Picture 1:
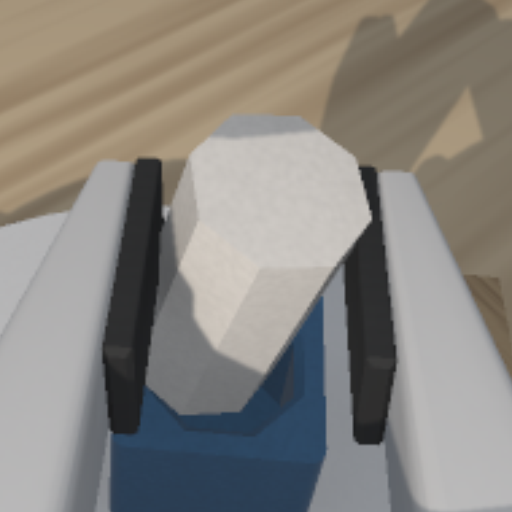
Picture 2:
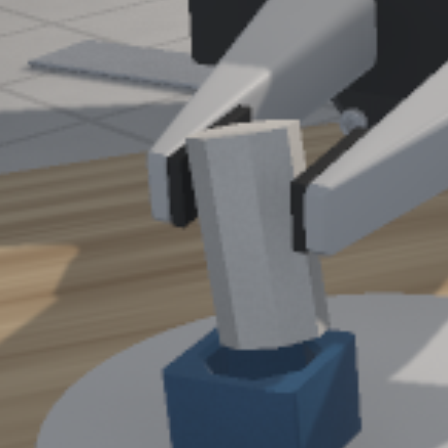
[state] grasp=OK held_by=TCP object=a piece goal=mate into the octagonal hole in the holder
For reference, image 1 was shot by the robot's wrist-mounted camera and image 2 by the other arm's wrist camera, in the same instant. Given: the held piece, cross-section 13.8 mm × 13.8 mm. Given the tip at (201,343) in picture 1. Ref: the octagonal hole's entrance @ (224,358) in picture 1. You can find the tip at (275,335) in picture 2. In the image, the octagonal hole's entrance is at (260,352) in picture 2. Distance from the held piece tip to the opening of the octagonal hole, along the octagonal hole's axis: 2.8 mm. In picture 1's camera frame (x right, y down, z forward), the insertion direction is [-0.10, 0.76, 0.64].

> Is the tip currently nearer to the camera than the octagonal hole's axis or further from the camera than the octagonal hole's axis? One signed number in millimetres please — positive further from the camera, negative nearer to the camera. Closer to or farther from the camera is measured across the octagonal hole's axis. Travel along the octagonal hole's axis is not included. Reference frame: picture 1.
-0.5
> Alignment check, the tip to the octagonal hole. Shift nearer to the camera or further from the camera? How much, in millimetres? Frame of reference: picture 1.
further, 0.5 mm
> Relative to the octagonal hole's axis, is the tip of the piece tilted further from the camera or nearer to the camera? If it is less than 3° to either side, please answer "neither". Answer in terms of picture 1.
further
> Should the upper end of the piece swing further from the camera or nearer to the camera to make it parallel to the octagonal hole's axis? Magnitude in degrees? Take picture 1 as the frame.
further, 7°
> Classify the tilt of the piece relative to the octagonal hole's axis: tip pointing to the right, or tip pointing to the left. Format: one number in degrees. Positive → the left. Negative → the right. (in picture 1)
9
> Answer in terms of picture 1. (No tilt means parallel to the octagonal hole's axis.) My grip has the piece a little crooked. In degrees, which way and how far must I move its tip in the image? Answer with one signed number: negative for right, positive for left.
-9°
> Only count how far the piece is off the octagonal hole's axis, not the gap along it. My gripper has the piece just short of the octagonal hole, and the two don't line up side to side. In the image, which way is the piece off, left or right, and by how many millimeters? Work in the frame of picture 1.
Left, 2.4 mm
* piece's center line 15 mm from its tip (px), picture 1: (239,268)
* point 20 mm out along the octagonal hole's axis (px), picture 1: (245,228)
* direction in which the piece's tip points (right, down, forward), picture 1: [-0.25, 0.64, 0.73]
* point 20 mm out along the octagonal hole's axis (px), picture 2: (246,214)
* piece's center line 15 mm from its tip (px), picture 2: (258,226)
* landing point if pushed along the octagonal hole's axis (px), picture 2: (277,354)
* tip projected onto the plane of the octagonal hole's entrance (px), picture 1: (199,359)
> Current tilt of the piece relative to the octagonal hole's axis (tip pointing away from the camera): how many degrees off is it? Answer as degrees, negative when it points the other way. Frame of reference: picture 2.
-11
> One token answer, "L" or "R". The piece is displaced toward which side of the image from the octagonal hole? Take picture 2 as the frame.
R
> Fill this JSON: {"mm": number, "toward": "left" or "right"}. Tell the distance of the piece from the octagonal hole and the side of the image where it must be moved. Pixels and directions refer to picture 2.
{"mm": 2.3, "toward": "left"}
